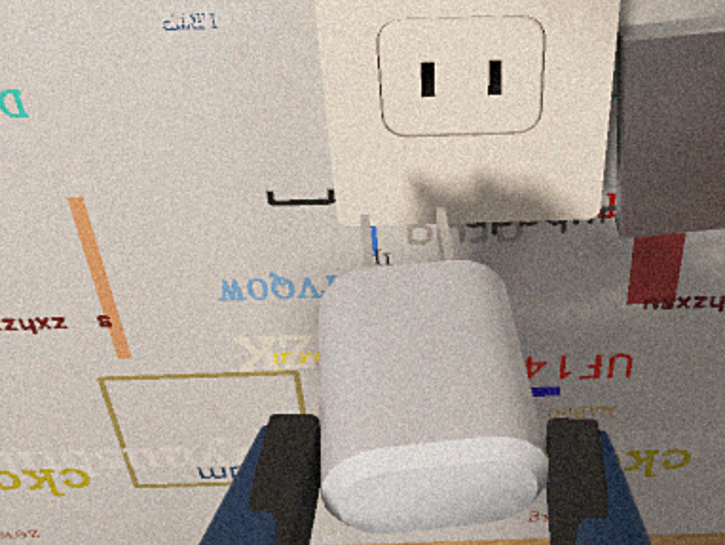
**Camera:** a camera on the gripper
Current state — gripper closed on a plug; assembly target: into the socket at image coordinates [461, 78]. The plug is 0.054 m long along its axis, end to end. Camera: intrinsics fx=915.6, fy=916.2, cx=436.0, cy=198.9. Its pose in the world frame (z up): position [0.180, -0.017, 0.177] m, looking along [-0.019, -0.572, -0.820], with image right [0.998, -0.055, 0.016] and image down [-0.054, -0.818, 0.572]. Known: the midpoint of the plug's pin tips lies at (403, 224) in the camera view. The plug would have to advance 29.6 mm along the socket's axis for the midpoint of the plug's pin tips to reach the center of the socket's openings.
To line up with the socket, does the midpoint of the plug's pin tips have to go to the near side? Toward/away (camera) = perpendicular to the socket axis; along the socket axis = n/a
yes
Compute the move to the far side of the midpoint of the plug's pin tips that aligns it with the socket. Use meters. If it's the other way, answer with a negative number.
-0.012
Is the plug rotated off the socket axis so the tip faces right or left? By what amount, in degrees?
left, 5 degrees
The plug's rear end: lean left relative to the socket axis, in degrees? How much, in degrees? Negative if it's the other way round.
-5
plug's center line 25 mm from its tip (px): (416, 329)
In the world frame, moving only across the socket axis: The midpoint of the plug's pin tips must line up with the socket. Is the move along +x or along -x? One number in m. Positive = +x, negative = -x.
+0.011
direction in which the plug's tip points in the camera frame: [-0.11, -0.60, 0.79]
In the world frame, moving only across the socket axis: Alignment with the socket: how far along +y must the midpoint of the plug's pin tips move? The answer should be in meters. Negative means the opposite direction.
+0.011
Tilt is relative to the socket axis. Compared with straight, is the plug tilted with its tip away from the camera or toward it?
It's tilted with its tip toward the camera.
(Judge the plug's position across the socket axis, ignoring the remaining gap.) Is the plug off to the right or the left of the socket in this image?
The left
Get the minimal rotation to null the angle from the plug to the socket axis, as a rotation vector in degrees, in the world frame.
[-3, -5, 0]
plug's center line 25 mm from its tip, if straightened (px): (400, 325)
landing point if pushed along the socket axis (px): (405, 134)
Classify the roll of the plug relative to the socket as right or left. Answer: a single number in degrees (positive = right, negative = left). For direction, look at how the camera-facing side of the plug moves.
0
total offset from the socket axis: 0.016 m
